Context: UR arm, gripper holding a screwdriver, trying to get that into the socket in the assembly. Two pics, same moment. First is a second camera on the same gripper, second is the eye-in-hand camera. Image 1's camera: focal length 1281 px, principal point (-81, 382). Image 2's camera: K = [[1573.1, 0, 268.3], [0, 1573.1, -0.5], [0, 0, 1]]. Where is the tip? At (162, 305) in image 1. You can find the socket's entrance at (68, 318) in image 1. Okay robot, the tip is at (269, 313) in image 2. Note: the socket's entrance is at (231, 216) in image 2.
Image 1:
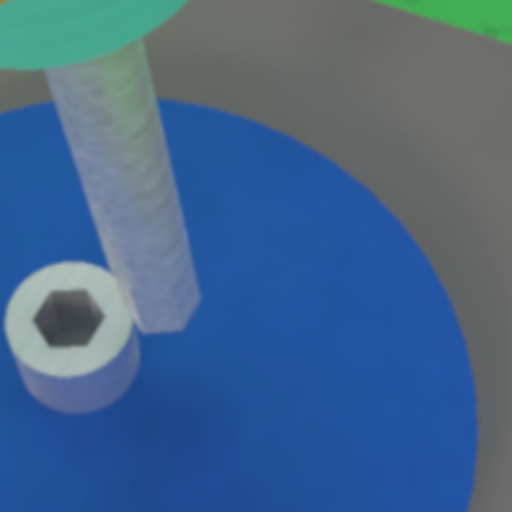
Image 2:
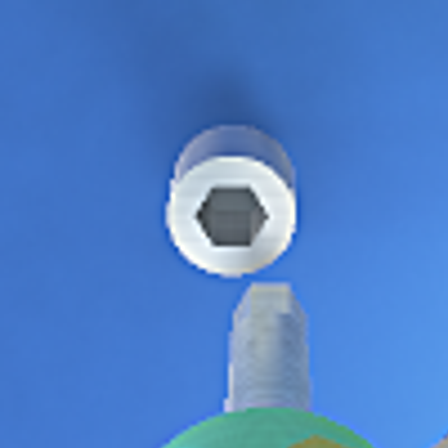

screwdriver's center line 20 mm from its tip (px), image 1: (133, 199)
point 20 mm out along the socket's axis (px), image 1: (44, 227)
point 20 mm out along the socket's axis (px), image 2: (225, 292)
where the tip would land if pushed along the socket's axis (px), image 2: (269, 297)
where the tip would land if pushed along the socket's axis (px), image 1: (164, 322)
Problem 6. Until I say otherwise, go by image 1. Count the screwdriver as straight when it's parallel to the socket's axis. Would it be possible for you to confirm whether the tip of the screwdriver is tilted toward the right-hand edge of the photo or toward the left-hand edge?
It is tilted toward the right-hand edge.
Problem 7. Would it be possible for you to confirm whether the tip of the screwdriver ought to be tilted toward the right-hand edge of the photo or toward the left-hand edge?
It ought to be tilted toward the left-hand edge.
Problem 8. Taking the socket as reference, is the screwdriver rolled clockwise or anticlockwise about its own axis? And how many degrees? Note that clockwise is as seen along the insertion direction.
0°
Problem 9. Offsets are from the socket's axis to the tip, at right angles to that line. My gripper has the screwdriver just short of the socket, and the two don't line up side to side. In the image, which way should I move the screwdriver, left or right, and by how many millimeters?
Left, 10 mm
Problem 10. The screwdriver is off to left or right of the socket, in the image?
Right
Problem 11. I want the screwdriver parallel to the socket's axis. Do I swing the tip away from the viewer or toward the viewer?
away
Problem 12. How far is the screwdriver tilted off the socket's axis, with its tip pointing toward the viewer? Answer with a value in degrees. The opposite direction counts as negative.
4
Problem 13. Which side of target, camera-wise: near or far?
Near.
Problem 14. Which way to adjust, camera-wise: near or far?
Far.
